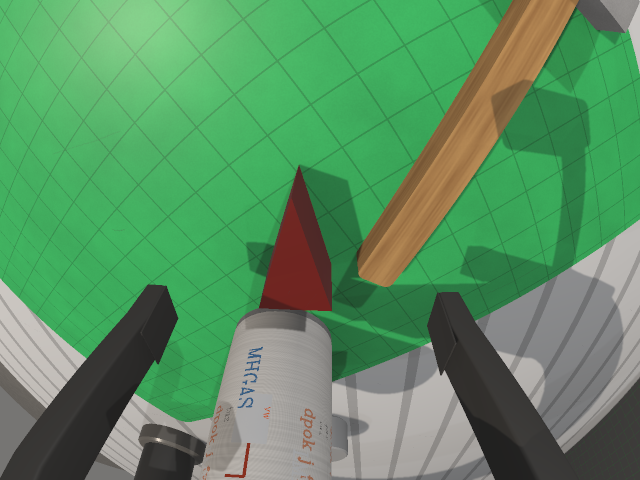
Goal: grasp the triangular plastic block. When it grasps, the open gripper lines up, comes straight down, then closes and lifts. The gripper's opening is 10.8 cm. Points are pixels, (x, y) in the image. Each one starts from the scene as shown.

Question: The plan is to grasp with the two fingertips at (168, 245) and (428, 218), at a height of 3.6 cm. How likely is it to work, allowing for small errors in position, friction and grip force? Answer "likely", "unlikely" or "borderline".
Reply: borderline

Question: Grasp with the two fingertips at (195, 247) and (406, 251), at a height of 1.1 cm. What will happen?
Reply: A finger hits the hammer on the way in.
